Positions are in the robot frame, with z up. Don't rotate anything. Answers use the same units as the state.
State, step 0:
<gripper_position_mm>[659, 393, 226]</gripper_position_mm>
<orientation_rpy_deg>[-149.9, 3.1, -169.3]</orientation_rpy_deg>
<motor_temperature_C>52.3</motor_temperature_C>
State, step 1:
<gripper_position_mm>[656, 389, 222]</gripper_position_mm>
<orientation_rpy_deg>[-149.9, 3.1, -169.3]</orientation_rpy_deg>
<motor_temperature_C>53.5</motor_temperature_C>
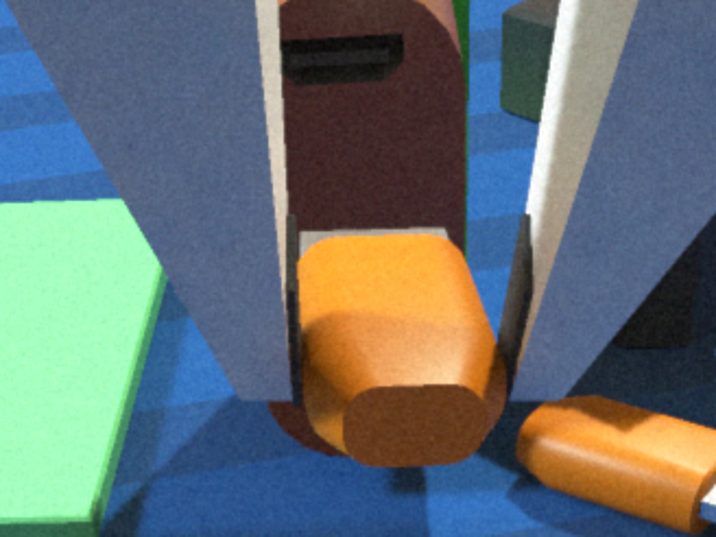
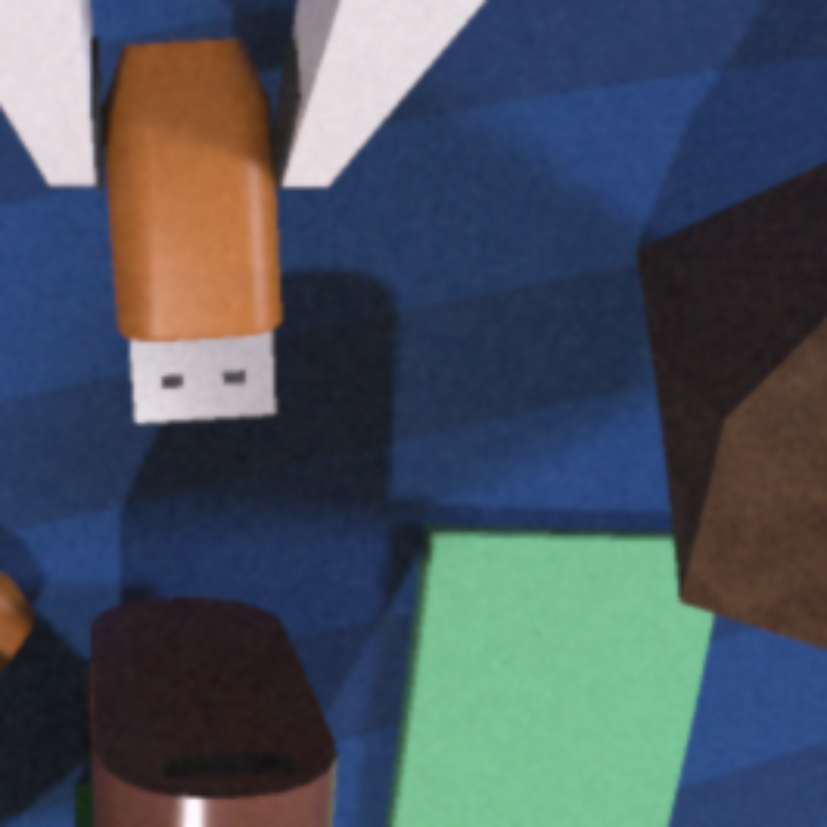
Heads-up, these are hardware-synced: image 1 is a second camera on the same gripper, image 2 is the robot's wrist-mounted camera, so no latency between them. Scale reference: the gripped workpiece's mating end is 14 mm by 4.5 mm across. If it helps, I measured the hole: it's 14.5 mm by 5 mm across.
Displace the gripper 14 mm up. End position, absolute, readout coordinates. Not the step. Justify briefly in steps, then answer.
Now at [656, 389, 222]
Move by [0, 0, 14]
x: 656 + 0 = 656
y: 389 + 0 = 389
z: 222 + 14 = 236
Answer: [656, 389, 236]
